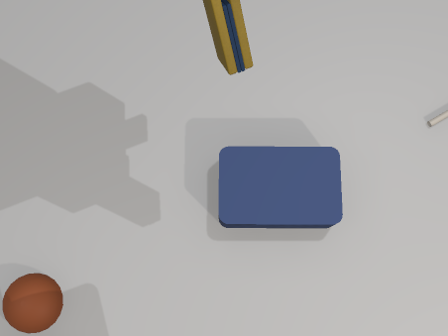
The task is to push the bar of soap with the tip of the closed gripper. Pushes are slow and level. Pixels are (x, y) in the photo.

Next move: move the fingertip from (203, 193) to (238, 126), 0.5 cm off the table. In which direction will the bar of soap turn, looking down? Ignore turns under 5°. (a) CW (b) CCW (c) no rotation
a
